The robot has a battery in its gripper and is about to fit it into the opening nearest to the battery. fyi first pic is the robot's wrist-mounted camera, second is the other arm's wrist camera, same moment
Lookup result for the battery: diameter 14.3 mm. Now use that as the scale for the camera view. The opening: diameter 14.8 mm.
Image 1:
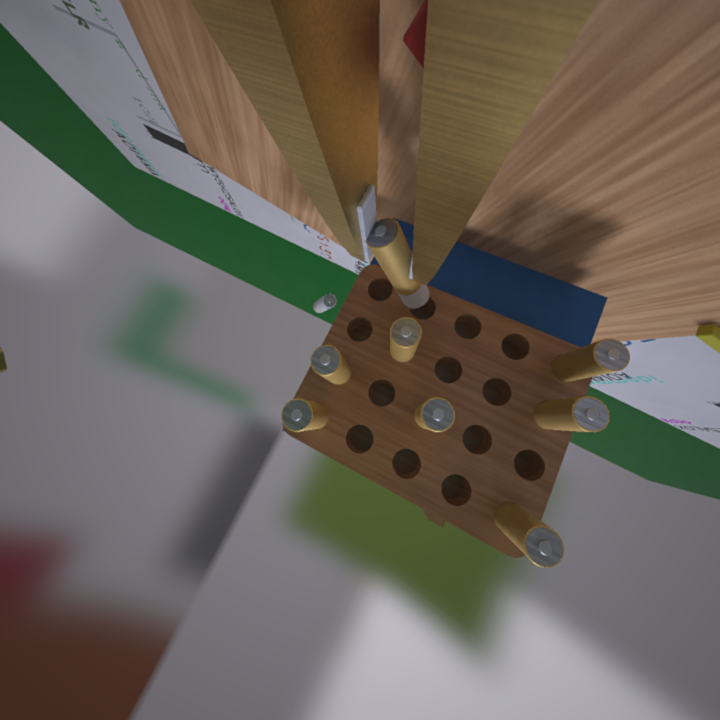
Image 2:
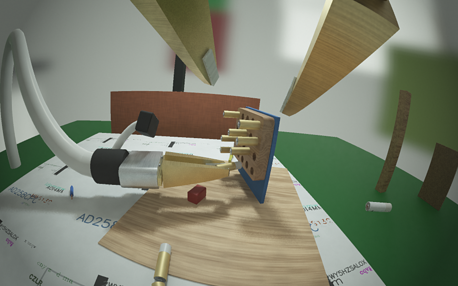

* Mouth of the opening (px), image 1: (422, 307)
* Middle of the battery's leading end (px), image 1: (416, 296)
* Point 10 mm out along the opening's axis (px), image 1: (424, 300)
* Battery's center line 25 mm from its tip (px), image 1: (401, 269)
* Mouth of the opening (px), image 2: (246, 164)
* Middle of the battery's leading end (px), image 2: (239, 164)
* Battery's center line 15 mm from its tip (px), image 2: (233, 166)
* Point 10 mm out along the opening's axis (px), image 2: (241, 164)
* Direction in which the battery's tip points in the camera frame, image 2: [0.80, -0.08, 0.59]
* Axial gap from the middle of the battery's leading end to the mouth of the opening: 15.9 mm
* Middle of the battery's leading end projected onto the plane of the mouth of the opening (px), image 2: (247, 164)
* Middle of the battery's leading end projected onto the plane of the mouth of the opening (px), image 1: (413, 307)
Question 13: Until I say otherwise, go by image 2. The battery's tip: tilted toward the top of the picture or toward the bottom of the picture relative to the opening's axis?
Up
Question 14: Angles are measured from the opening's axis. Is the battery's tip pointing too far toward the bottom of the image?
No
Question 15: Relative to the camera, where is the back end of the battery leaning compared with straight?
Toward the camera
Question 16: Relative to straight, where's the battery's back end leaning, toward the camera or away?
It's leaning toward the camera.
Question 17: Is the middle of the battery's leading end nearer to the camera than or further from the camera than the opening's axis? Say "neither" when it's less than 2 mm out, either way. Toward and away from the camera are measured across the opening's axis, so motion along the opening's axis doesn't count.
Nearer
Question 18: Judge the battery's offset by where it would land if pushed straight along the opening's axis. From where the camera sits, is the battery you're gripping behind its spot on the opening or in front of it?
In front
